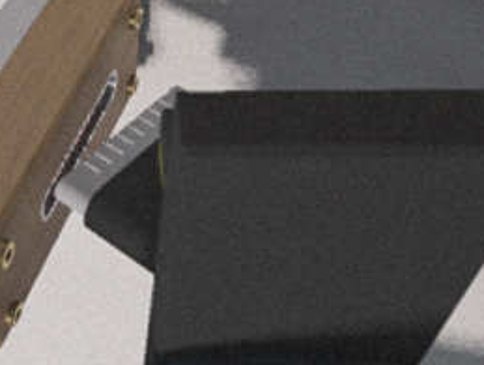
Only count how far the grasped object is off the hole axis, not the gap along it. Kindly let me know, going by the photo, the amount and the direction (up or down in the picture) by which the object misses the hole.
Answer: Up, 2 mm
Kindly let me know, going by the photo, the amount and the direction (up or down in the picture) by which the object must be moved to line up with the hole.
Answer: Down, 2 mm
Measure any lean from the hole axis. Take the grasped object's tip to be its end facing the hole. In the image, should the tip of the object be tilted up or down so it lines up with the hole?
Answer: down
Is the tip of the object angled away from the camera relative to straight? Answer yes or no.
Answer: yes
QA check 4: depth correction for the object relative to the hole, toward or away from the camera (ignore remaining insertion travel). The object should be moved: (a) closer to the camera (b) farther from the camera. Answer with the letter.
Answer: b
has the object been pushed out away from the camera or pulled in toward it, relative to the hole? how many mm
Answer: pulled in toward the camera, 3 mm
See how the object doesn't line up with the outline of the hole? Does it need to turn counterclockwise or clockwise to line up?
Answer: counterclockwise
